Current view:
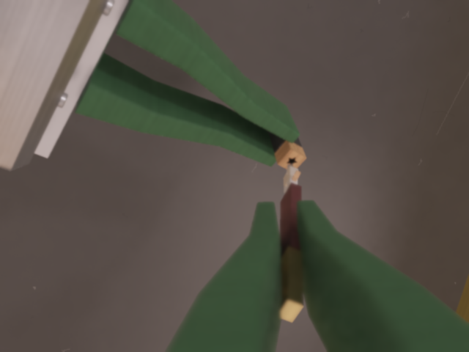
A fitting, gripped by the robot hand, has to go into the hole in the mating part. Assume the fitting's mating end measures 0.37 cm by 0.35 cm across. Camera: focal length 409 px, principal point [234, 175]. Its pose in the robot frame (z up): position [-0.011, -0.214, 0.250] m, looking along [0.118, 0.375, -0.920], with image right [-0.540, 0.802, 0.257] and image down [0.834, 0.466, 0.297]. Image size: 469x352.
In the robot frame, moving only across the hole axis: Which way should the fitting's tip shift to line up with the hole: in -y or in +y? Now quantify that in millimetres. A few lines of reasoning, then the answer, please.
Move right ≈ 1.0 mm, along [-0.79, 0.55, 0.28]
Move away from the camera ≈ -0.6 mm, along [0.49, 0.83, -0.26]
y: 1.0 × 0.55 + -0.6 × 0.83 = 0.1 mm
Final answer: +y, 0.1 mm

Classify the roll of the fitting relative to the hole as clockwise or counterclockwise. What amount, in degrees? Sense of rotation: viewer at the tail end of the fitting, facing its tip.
Hard to tell from this view: somewhere between 1° clockwise and 31° counterclockwise. I'd look again from closer, or from another side.

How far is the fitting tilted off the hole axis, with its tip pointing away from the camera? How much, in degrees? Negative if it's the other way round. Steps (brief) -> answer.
Tip at [290, 166]
50 mm back along its center line: [290, 247]
If it were straight, that would be at [324, 267]
The difference has a component of 24.1 px toward the camera
At about 2.2 px/mm, that's 24.1 / 2.2 = 11.0 mm
Its tail end leans asin(11.0 / 50) = 13° that way, so its tip points away from the camera
Final answer: 13

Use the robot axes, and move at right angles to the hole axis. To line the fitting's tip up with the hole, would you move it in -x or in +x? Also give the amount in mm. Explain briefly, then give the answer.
Move right ≈ 1.0 mm, along [-0.79, 0.55, 0.28]
Move away from the camera ≈ -0.6 mm, along [0.49, 0.83, -0.26]
x: 1.0 × -0.79 + -0.6 × 0.49 = -1.1 mm
Final answer: -x, 1.1 mm

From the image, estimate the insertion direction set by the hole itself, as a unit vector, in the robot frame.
[-0.37, -0.07, -0.93]

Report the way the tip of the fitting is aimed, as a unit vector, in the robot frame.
[-0.37, 0.20, -0.91]
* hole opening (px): [291, 161]
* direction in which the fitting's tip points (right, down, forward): [0.12, -0.48, 0.87]
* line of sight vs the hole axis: 39°
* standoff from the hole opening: 1.9 mm
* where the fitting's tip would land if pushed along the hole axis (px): [289, 163]
